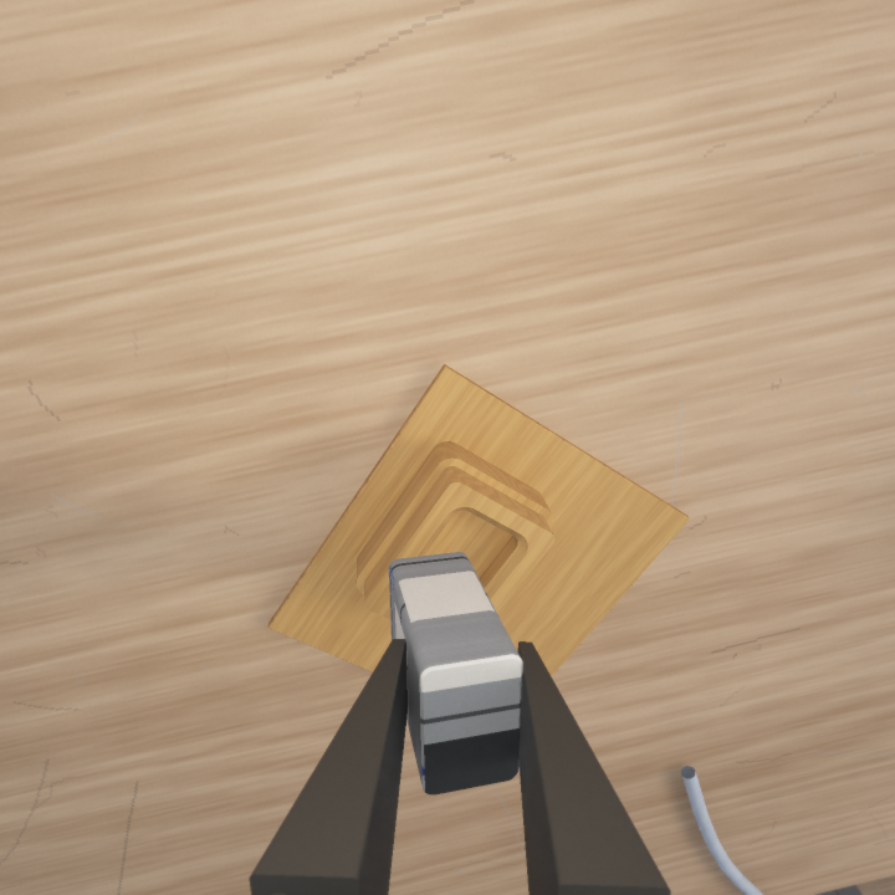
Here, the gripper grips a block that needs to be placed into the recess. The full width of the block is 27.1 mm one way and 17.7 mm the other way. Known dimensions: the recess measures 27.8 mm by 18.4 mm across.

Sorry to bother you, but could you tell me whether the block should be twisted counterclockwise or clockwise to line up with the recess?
Clockwise
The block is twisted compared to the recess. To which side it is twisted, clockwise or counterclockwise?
Counterclockwise
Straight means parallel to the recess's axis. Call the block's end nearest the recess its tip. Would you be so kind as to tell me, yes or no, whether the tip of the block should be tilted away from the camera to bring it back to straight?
No
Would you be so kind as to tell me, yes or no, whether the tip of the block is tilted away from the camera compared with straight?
Yes
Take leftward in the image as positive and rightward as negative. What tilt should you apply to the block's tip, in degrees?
-7°
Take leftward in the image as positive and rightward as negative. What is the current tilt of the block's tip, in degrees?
7°
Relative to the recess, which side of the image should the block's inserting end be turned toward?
Right
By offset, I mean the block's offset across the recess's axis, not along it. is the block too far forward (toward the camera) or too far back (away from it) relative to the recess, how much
too far back, 0.9 mm
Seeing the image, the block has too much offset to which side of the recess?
The left
